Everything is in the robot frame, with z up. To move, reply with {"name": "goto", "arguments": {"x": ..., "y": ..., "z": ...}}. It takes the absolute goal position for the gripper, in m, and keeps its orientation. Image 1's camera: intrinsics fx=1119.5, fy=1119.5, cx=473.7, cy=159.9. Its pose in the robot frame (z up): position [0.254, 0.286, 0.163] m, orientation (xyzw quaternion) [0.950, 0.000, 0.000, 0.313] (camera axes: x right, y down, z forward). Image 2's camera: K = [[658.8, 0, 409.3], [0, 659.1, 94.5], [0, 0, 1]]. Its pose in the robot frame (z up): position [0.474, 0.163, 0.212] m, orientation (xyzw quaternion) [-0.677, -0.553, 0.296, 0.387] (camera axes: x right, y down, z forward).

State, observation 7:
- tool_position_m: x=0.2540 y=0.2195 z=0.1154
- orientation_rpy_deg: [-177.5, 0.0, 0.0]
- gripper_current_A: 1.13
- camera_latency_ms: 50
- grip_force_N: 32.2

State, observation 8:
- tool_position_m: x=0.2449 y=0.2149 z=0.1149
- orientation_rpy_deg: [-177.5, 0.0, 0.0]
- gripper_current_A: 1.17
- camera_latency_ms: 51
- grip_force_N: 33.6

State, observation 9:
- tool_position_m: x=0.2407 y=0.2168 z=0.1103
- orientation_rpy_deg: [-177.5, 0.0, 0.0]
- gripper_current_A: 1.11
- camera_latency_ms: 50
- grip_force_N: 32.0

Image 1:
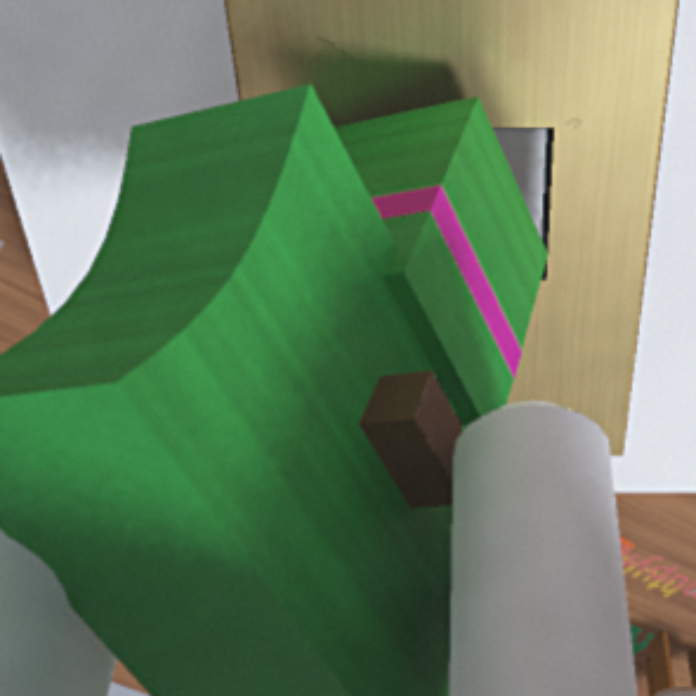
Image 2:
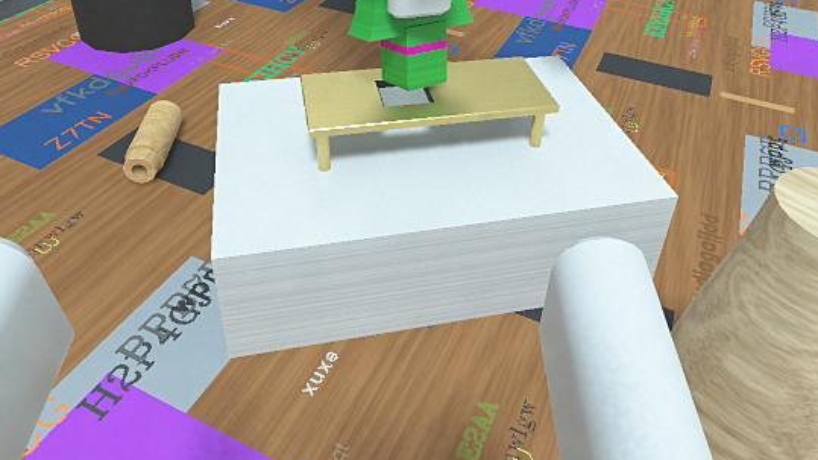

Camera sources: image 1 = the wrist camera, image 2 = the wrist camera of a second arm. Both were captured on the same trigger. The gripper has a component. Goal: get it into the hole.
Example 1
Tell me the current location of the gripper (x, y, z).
x=0.2407 y=0.2168 z=0.1103

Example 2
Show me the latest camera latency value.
50 ms

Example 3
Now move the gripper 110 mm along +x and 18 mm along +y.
{"name": "goto", "arguments": {"x": 0.3507, "y": 0.2348, "z": 0.1103}}
